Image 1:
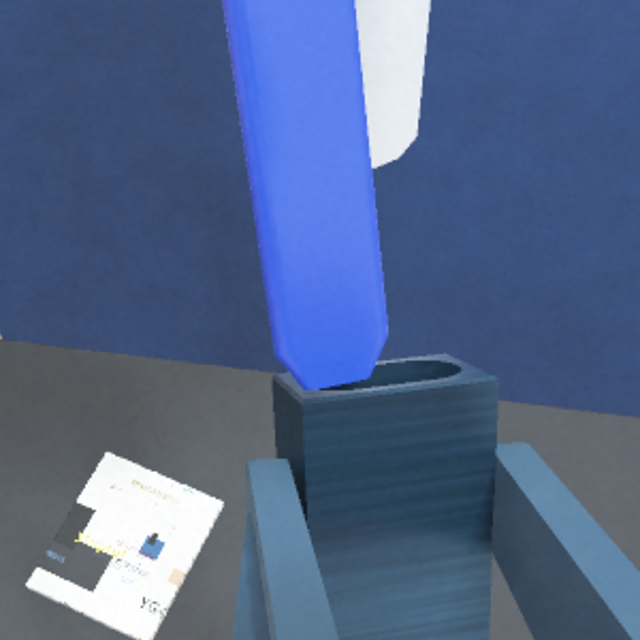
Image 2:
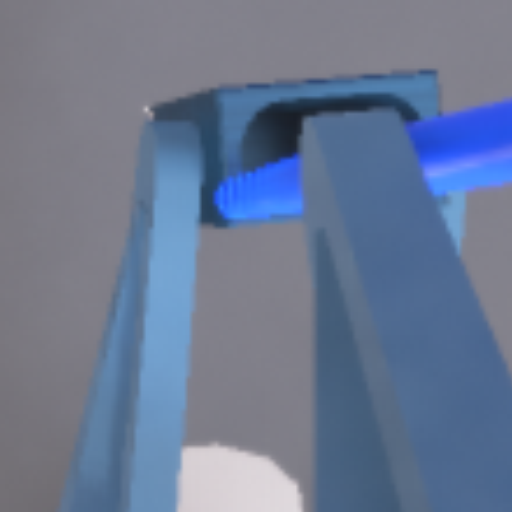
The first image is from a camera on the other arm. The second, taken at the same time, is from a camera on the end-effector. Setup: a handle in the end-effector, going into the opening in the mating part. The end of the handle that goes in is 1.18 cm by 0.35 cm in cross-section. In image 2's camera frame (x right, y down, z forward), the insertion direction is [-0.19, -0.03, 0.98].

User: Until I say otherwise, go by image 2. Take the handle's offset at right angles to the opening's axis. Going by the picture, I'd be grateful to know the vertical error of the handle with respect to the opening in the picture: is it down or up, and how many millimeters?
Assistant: Down, 4.4 mm
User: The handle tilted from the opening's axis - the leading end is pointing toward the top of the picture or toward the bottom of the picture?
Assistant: down
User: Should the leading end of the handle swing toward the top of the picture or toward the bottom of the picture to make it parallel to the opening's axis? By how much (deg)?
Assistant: 2° up
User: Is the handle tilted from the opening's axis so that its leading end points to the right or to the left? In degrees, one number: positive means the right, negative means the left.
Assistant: 5
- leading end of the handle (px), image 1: [336, 382]
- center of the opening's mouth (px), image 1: [380, 374]
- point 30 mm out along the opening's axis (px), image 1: [376, 62]
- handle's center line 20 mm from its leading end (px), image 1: [310, 175]
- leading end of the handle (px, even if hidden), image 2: [275, 195]
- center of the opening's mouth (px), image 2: [334, 147]
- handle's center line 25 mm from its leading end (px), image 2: [324, 184]
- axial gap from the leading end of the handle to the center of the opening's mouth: 0.7 mm
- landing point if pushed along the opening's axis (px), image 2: [273, 195]
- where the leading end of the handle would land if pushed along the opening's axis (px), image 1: [336, 389]
